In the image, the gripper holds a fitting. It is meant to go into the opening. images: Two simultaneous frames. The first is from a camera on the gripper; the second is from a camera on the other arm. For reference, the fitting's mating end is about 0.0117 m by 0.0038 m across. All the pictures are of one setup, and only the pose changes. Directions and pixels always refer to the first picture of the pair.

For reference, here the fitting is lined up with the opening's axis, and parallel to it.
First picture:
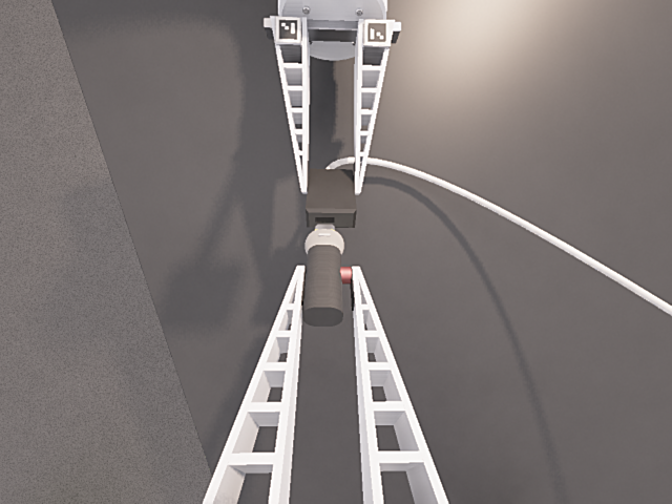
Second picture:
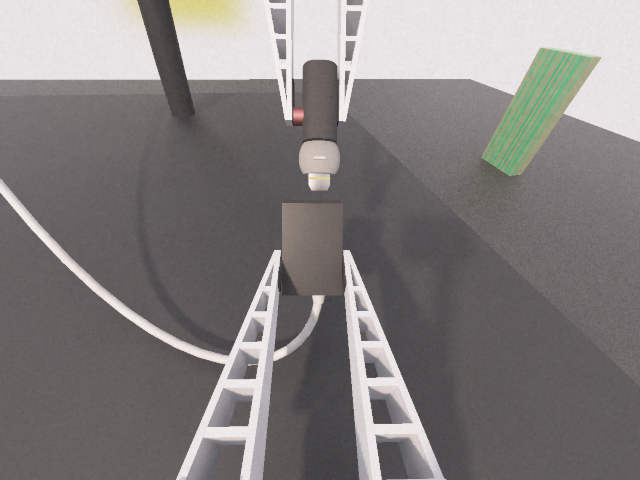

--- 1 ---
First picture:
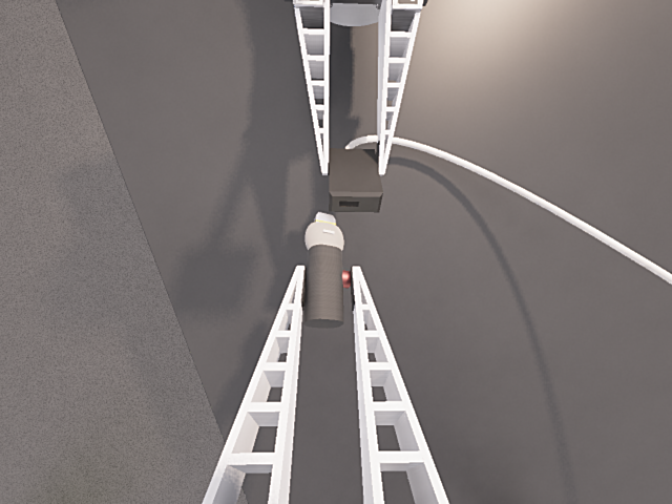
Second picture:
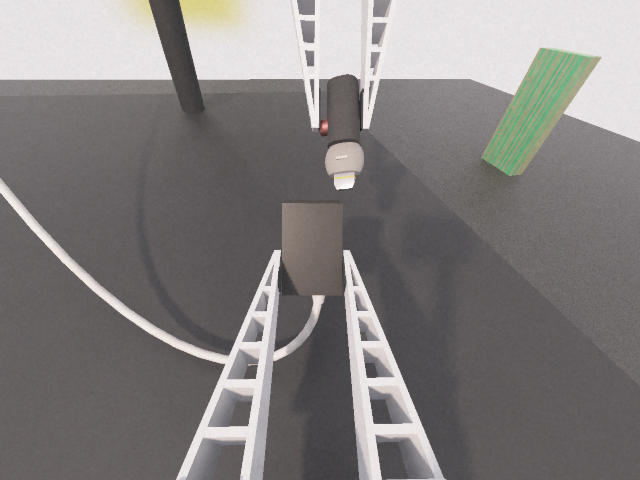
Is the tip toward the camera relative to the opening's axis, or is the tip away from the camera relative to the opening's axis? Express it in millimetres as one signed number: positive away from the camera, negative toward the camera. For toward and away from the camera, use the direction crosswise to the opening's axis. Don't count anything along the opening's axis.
+2.2
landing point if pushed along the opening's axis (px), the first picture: (325, 207)
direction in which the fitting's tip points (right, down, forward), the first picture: [-0.01, -0.88, 0.48]
